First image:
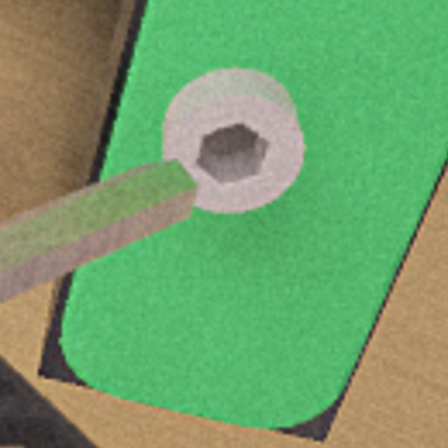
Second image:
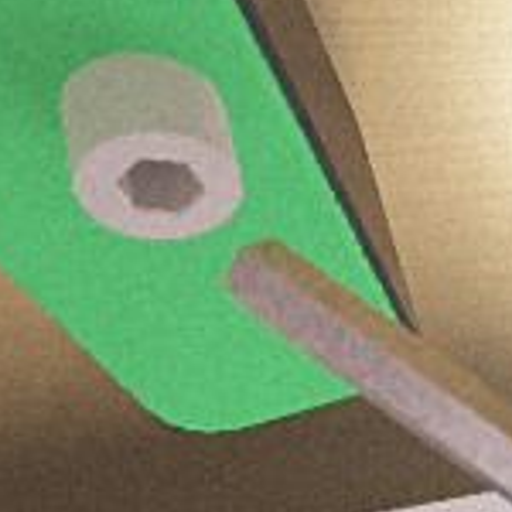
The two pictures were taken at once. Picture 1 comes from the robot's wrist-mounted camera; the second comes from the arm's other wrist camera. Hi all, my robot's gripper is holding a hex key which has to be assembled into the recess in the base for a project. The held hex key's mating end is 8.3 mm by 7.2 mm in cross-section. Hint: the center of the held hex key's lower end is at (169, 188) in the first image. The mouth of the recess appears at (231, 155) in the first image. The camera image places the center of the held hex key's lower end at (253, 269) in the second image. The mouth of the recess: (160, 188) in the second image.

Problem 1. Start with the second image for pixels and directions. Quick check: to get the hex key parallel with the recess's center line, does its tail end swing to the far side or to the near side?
far side
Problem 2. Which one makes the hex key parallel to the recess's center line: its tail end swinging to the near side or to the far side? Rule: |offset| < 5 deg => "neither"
far side
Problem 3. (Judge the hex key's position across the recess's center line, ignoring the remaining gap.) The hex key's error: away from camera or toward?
Toward the camera.
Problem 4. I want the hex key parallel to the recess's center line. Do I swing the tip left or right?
right
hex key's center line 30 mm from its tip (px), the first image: (5, 259)
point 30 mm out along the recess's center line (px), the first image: (244, 258)
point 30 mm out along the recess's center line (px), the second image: (211, 422)
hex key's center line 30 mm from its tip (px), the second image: (466, 420)
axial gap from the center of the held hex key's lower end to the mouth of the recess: 13.8 mm
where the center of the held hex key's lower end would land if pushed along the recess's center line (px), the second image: (228, 167)
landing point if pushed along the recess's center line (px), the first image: (169, 147)
